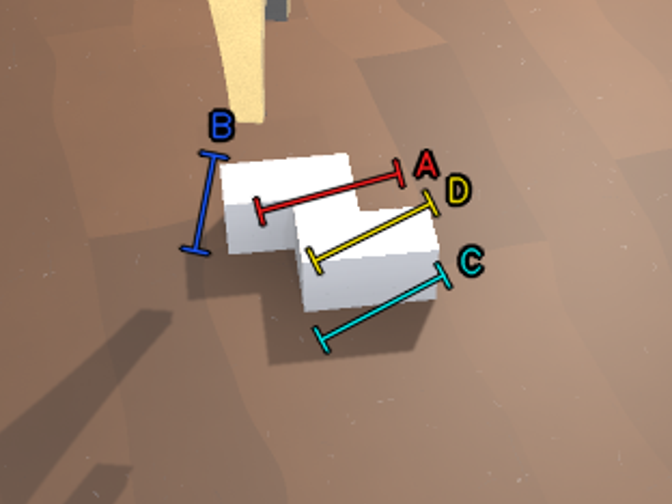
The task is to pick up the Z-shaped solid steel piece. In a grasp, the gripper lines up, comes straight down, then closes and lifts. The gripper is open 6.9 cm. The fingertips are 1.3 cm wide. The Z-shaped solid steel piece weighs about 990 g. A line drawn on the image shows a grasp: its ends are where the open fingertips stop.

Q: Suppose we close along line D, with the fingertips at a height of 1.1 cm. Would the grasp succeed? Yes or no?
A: No
